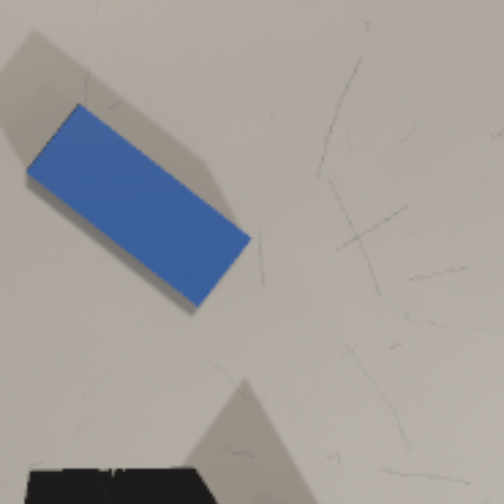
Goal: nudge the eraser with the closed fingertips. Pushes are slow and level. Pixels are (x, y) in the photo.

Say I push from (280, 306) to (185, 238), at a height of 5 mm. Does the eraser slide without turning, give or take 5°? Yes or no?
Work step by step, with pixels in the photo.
In the photo, it goes mostly left.
The center of mass is at (136, 203).
The push's line passes through the center of mass.
Pushing left, through the center of mass, slides it with almost no turn.
Answer: Yes
